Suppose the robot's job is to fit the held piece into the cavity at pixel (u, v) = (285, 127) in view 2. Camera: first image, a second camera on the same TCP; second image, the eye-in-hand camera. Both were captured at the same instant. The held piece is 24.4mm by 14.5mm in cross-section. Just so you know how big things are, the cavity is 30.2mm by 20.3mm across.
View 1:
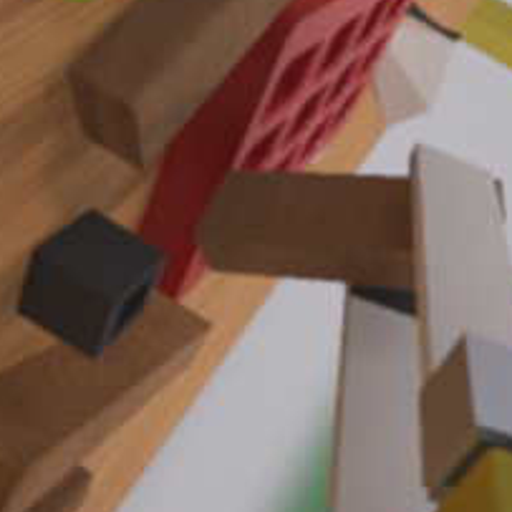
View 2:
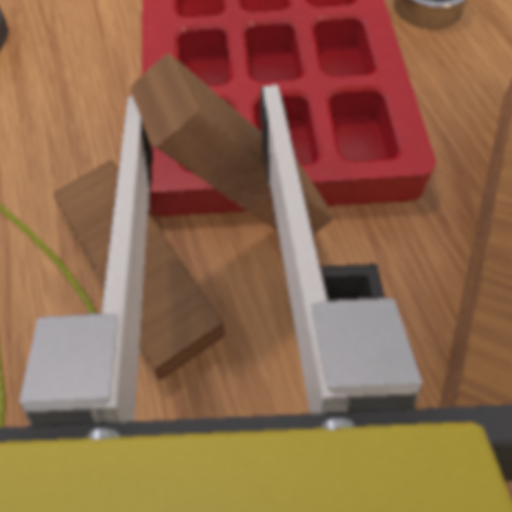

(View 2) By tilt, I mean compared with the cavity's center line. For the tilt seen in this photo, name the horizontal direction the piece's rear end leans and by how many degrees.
Left, 31°
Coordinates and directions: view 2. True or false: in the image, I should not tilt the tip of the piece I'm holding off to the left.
False
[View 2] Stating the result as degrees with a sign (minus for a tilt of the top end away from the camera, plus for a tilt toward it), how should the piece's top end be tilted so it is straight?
-8°
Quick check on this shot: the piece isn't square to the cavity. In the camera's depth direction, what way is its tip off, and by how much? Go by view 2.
Away from the camera, 8°
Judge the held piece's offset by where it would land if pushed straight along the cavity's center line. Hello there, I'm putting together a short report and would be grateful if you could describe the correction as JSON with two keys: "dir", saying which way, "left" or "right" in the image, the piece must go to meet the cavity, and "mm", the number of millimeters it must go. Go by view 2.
{"dir": "left", "mm": 6.7}
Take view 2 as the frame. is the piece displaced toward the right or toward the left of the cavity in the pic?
toward the right
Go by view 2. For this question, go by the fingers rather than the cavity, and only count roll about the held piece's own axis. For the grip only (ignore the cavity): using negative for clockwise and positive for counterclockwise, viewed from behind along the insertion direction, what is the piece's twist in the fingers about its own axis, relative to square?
20°
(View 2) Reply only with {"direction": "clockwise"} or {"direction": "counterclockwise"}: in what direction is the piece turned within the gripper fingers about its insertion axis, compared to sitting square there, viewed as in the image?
{"direction": "counterclockwise"}
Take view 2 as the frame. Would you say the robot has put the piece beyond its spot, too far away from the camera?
No
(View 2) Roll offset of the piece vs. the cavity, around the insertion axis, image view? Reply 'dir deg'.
ccw 20
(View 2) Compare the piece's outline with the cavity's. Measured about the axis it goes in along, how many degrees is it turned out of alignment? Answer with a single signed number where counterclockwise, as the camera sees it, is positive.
+20 degrees
